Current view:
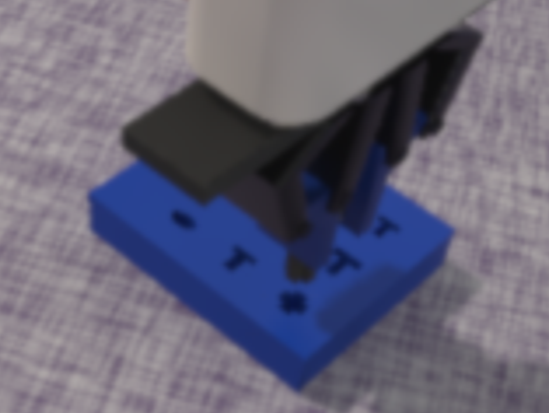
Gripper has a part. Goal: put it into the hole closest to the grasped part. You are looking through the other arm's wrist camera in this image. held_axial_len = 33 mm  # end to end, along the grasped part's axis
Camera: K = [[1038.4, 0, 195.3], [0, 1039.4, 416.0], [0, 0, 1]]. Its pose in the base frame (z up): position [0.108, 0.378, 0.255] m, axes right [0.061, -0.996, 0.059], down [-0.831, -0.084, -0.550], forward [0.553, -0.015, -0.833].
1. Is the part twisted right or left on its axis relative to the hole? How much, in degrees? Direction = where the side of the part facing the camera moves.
Unclear from this view: probably between 18° left and 18° right. I'd look again from closer, or from another side.
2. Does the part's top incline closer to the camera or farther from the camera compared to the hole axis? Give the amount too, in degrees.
Can't tell exactly from this view: probably between 29° closer and 13° farther. I'd look again from closer, or from another side.
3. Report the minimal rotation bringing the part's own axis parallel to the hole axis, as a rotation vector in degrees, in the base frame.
[0, 0, 0]
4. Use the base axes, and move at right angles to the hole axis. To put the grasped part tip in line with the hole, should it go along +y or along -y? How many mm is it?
0.0 mm
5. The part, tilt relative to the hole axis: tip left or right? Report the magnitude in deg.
Unclear from this view: somewhere between 16° left and 27° right. A closer look or another angle would help.
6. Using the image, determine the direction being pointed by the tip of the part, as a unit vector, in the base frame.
[0.00, 0.00, -1.00]
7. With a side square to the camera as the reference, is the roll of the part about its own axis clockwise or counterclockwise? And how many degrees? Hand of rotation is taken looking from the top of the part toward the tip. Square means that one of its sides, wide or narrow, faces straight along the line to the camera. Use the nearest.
Hard to tell from this view: somewhere between 60° clockwise and 24° clockwise. A closer look or another angle would help.
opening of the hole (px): (293, 302)
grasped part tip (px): (299, 273)
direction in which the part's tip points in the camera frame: [-0.06, 0.55, 0.83]
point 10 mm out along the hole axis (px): (298, 280)
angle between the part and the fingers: 0°
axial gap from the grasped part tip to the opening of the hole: 12.9 mm
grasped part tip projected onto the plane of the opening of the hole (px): (293, 302)
